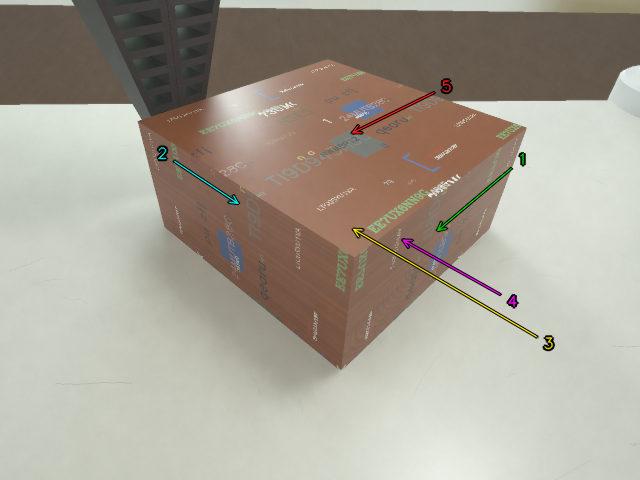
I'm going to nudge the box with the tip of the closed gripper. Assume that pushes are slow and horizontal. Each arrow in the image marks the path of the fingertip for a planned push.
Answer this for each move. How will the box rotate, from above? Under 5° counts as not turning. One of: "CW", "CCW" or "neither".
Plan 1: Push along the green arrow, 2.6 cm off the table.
CW
